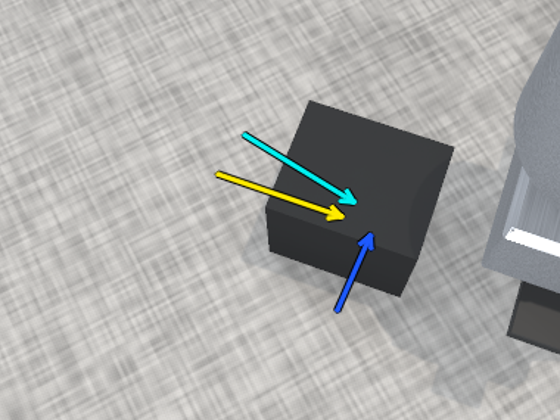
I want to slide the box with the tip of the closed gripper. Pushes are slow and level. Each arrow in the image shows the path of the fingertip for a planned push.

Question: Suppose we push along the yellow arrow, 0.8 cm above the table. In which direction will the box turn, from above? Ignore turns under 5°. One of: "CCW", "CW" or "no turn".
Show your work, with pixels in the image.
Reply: The push goes from (217, 174) to (341, 216).
In the image, it goes mostly right.
The center of mass is at (356, 202). Projected to the push's height, it's at (353, 219).
The push's line passes through the center of mass.
Pushing right, through the center of mass, slides it with almost no turn.
Answer: no turn
